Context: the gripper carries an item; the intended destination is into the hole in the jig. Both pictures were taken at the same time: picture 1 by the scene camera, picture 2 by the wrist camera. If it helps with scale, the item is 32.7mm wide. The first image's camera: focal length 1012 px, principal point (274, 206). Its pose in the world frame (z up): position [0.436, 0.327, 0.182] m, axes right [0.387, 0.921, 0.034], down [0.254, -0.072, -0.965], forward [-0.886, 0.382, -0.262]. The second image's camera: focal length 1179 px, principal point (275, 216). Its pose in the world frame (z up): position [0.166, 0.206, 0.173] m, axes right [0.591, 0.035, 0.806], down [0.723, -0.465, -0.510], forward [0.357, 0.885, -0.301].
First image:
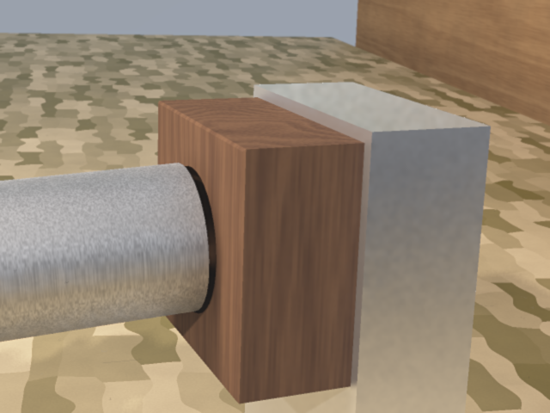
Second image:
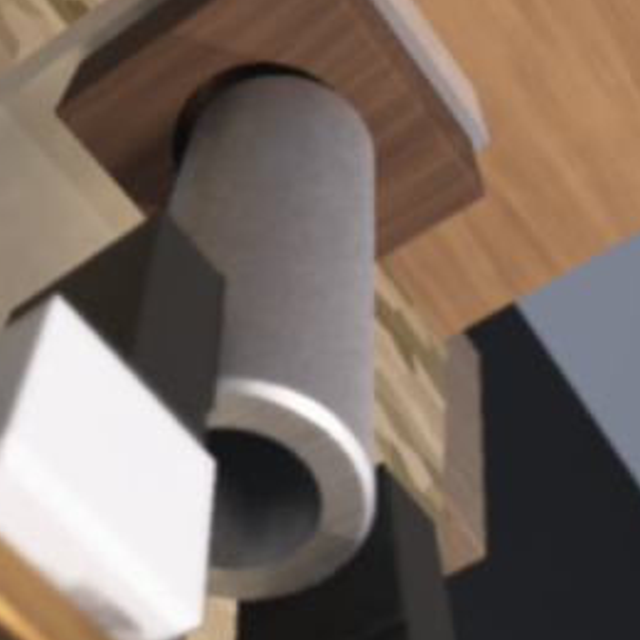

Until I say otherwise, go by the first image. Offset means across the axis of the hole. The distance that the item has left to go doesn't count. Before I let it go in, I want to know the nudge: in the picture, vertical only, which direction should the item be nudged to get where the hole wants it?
Down
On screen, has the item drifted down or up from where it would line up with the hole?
Up
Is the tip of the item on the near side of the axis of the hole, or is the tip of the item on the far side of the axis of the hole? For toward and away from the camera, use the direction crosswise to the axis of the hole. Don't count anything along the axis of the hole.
Near side
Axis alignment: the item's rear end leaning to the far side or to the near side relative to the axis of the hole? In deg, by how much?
1 degree to the far side
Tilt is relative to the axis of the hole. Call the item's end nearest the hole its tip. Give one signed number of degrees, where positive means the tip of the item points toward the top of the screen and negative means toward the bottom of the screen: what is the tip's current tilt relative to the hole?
2
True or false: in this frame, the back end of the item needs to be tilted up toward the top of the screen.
True
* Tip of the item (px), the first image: (184, 237)
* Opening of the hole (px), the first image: (191, 239)
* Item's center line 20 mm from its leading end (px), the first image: (94, 248)
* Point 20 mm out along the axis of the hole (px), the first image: (103, 247)
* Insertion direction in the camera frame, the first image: [0.92, -0.07, 0.38]
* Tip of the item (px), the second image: (280, 162)
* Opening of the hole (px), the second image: (265, 150)
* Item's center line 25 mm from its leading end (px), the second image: (269, 234)
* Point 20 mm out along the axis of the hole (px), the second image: (259, 202)
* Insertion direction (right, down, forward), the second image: [0.04, -0.47, 0.88]
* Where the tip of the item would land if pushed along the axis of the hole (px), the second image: (281, 156)
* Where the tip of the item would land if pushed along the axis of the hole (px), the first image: (195, 236)
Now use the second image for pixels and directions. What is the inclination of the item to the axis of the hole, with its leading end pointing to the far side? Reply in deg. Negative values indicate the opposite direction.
-1
